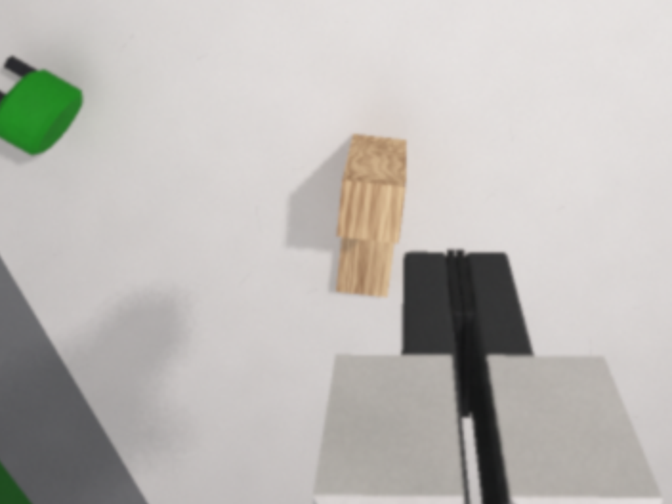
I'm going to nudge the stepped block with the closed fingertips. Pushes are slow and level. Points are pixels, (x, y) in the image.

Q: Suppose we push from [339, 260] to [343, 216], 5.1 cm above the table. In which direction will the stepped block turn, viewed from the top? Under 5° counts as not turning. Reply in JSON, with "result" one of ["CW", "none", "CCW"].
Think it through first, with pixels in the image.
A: In the image, it goes mostly up.
The center of mass is at [372, 200]. Projected to the push's height, it's at [369, 226].
The push's line passes left of the center of mass.
Pushing up, left of the center of mass, turns it clockwise.
Answer: {"result": "CW"}
